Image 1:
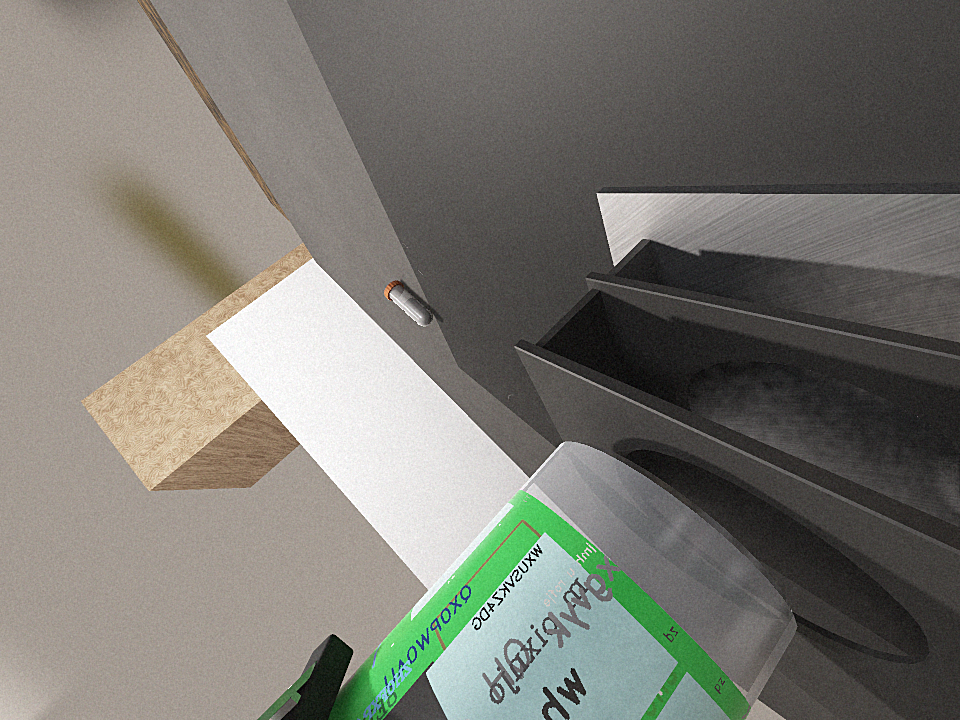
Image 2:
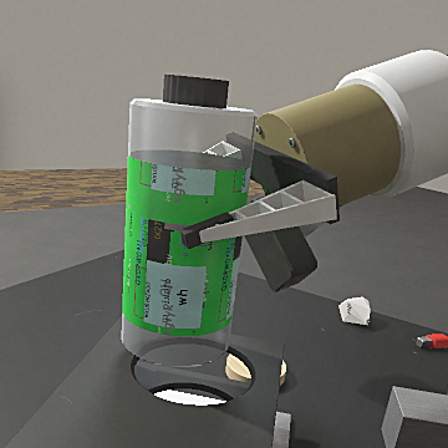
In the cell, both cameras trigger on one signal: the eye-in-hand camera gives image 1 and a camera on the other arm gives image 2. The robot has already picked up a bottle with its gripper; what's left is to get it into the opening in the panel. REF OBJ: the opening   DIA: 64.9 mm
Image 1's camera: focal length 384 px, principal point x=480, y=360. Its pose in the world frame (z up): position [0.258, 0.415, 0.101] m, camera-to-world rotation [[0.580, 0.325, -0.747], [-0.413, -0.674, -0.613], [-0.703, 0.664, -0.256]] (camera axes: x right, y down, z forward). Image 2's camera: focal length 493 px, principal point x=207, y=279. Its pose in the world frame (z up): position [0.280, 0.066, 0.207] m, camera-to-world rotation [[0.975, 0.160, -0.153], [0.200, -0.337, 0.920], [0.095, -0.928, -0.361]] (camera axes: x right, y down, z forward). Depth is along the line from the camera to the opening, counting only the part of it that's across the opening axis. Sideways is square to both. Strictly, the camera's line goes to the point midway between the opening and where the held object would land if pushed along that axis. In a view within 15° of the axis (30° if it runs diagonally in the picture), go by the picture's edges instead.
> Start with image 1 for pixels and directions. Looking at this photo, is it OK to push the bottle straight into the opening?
No. Shift the bottle 15.8 mm right and 6.9 mm away from the camera. Then push it straight in.
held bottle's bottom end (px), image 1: x=657, y=522
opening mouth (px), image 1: x=734, y=548
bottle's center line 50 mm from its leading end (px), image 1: x=526, y=696
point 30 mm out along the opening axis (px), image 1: x=664, y=651
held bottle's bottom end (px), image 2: x=175, y=340
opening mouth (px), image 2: x=193, y=367
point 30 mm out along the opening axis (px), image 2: x=198, y=318
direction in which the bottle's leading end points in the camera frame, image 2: [-0.10, 0.93, 0.36]
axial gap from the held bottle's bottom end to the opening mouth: 8.5 mm
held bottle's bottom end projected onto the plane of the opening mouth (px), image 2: x=174, y=353
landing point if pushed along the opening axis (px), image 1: x=676, y=497
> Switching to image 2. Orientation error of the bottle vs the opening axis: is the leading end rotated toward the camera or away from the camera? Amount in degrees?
0°
